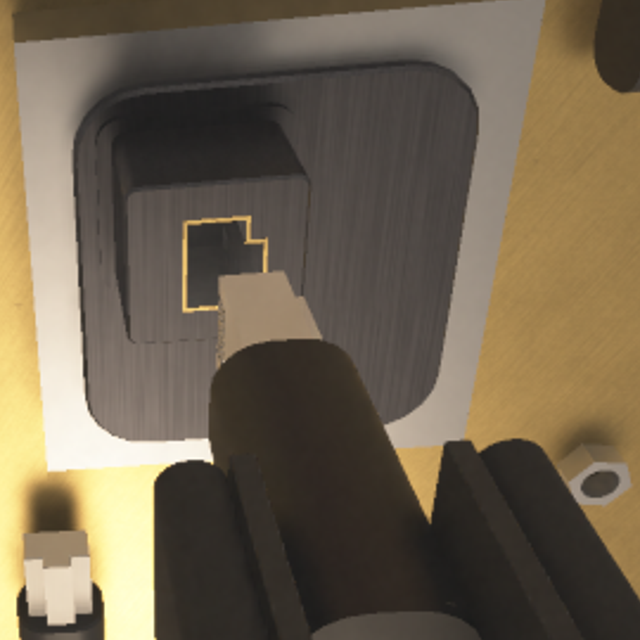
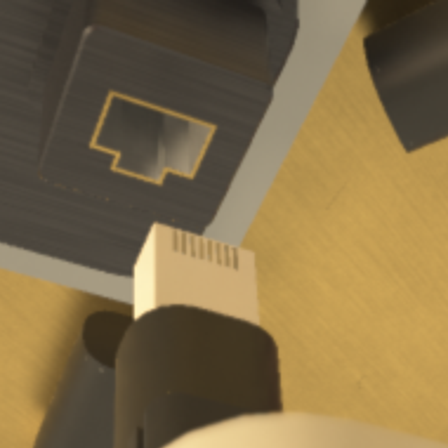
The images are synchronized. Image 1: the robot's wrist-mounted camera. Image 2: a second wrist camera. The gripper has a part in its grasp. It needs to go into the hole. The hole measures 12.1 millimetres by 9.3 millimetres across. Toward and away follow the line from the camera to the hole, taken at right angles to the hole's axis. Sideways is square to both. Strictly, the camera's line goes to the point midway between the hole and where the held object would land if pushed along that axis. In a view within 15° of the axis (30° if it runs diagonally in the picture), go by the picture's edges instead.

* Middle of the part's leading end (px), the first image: [249, 318]
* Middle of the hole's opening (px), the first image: [215, 265]
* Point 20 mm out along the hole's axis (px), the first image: [247, 359]
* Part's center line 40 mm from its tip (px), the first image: [352, 610]
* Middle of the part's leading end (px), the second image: [194, 258]
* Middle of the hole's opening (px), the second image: [152, 136]
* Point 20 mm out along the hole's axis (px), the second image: [153, 249]
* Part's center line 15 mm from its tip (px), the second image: [197, 355]
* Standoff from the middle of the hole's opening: 19 mm
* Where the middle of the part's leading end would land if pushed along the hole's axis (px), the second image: [190, 149]
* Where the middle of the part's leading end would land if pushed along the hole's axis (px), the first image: [217, 230]
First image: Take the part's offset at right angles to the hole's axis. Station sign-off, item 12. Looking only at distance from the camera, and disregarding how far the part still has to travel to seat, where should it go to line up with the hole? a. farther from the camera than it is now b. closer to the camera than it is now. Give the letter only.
a
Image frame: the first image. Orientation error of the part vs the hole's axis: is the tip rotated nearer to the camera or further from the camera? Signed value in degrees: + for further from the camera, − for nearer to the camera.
0
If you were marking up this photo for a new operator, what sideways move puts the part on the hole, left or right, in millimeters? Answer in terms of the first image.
Left, 2 mm
